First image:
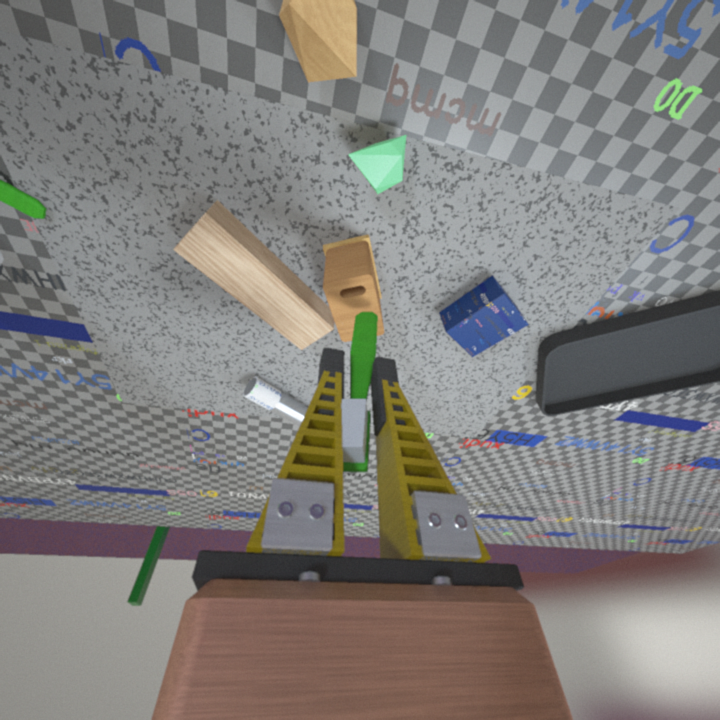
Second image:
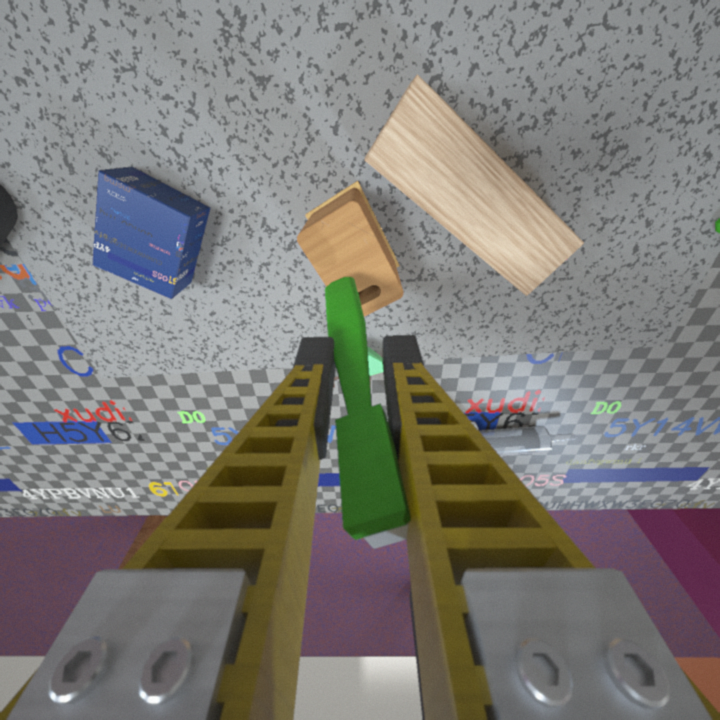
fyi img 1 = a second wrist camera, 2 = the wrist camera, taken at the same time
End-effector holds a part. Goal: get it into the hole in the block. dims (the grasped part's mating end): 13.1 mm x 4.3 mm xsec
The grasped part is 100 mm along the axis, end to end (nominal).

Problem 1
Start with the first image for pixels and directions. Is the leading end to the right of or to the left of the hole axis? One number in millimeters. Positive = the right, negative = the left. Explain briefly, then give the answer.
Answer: Leading end at (366, 313), hole at (352, 292)
Gap along the axis ≈ 5.1 mm
Pushed straight in, it lands at (366, 308)
Its miss has a component of 12.8 px to the right
Scale that way ≈ 1.71 px/mm
Offset = 12.8 / 1.71 = 7.5 mm
Answer: 7.5

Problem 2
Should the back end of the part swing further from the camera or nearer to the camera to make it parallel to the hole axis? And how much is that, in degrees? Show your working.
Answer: Leading end at (366, 313)
50 mm back along its center line: (361, 371)
If it were straight, that would be at (371, 377)
The difference has a component of 5.8 px nearer to the camera
At about 1.44 px/mm, that's 5.8 / 1.44 = 4.0 mm
Its back end leans asin(4.0 / 50) = 5° that way, so its leading end points further from the camera
Answer: further, 5°

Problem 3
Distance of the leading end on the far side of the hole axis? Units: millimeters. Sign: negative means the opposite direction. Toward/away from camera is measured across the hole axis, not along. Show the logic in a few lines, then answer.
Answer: The first image: leading end at (366, 313), hole at (352, 292)
The second image: leading end at (339, 281), hole at (365, 296)
Let g be the gap along the axis, d the offset away from the first image's camera, and s the offset to the right in the first image
s ≈ 7.5 mm
In the first image it looks 12.5 mm out along the axis: 0.54 g + 0.84 d - 0.03 s = 12.5
In the second image it looks -6.3 mm out along the axis: 0.4 g - 0.88 d + 0.27 s = -6.3
Solving: g = 5.2 mm, d = 11.8 mm
Answer: 11.8

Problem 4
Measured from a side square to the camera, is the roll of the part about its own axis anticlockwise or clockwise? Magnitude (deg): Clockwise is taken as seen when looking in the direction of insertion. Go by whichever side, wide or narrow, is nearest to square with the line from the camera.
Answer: anticlockwise, 9°

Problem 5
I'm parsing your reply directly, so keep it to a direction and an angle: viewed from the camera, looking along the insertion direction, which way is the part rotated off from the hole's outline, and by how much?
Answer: clockwise 8°

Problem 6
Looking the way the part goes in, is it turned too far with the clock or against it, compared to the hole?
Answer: With it

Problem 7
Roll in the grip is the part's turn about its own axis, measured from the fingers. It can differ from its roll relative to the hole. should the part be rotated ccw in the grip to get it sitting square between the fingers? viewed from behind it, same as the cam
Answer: no

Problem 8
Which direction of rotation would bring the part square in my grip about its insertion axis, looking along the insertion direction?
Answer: Clockwise

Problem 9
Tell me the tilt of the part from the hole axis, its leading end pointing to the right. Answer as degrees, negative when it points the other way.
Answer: 6

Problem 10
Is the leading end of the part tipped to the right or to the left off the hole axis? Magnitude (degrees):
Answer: right, 6°

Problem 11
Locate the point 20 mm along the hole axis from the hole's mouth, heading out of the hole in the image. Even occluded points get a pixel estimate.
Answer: (353, 313)

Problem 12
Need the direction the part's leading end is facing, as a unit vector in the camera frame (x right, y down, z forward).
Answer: [0.08, -0.64, 0.76]

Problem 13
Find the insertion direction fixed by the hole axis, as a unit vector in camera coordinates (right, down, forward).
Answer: [-0.02, -0.70, 0.71]

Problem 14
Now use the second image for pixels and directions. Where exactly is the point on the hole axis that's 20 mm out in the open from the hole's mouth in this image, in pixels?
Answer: (365, 316)

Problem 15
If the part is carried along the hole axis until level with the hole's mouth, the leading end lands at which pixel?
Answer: (339, 277)

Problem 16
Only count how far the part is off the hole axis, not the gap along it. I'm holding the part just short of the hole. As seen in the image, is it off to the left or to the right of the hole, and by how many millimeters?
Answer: To the left, 11.5 mm

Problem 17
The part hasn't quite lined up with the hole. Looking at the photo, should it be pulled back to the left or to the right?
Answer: It should be pulled back to the right.
